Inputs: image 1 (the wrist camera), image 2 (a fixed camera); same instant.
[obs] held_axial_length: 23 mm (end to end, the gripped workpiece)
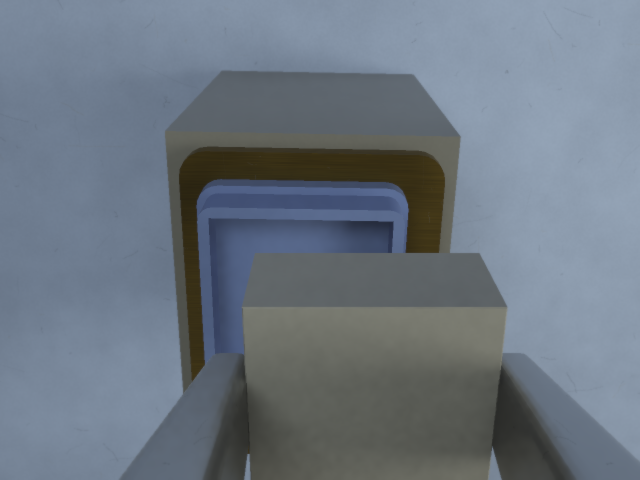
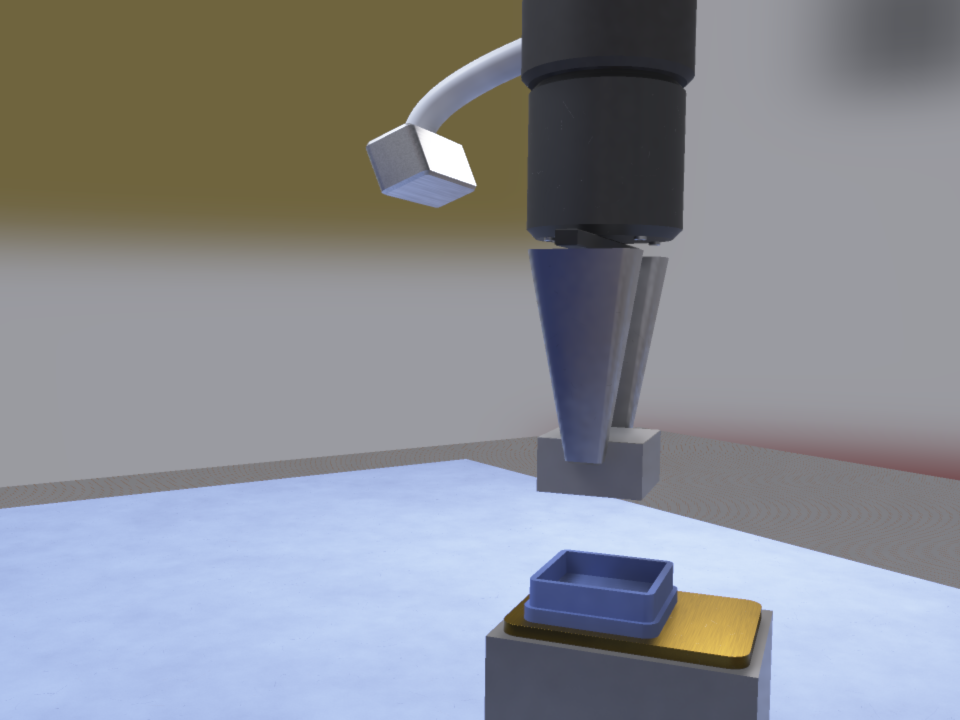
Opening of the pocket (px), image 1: (300, 302)
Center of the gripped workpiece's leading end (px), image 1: (364, 349)
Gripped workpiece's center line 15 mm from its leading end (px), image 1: (369, 392)
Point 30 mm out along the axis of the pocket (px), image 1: (295, 367)
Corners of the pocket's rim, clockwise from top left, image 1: (208, 218), (393, 221), (384, 378), (216, 376)
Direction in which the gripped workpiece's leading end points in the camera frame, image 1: [0.00, -0.38, 0.93]
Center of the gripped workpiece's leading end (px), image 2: (600, 486)
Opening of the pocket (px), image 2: (603, 570)
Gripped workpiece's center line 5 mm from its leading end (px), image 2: (600, 474)
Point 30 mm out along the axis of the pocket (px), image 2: (605, 498)
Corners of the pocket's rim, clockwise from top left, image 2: (536, 578), (566, 551), (667, 562), (647, 592)
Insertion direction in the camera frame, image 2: [-0.01, 1.00, 0.06]
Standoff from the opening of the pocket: 32.0 mm
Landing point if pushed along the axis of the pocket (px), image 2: (598, 559)
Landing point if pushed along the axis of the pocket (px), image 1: (358, 282)
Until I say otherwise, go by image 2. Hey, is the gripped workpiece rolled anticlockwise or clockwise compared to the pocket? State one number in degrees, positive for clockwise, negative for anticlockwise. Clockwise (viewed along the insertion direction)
-1.1
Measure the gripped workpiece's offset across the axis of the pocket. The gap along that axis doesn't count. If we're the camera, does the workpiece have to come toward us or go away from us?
toward us
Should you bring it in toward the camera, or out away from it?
In toward the camera
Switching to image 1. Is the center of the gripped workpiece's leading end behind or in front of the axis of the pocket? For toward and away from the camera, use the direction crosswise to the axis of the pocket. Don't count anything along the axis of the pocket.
In front
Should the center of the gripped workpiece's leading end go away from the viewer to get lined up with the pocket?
Yes
